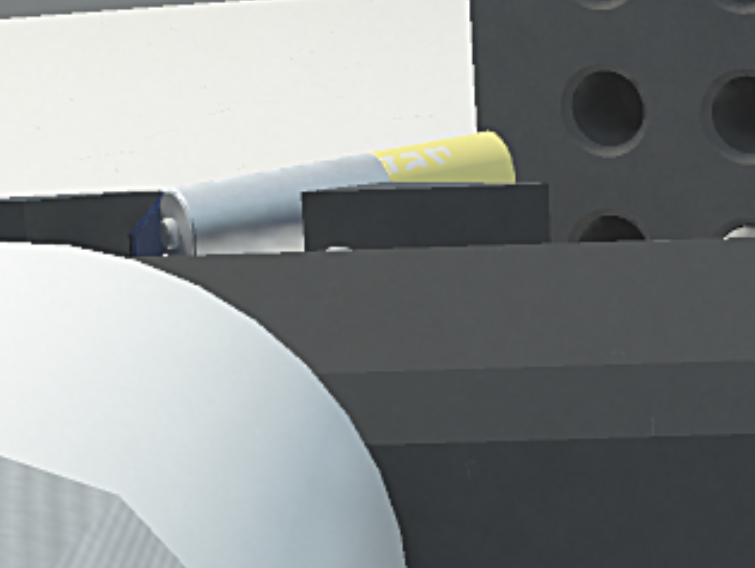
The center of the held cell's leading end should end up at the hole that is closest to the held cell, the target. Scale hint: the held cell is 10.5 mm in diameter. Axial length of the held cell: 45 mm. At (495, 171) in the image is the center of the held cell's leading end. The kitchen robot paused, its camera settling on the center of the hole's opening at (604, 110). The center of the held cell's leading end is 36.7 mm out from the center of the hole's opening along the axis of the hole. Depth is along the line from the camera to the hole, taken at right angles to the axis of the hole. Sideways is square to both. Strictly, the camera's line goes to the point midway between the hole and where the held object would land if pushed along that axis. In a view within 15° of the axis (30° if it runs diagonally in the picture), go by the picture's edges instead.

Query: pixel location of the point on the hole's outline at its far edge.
(573, 127)
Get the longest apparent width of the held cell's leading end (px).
79
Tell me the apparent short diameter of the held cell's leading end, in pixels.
39
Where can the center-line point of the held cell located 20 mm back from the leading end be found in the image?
(356, 197)
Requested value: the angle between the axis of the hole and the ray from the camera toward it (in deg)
26
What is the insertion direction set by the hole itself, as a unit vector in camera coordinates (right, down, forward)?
[0.39, -0.22, 0.90]
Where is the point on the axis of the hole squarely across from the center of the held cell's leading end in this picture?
(495, 171)
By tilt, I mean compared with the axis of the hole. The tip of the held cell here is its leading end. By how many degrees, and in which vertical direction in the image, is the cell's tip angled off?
16° down
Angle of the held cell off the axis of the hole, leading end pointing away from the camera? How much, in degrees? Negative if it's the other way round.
-30
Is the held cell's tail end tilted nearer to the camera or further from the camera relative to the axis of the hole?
further
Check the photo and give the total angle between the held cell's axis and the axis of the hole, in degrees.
34
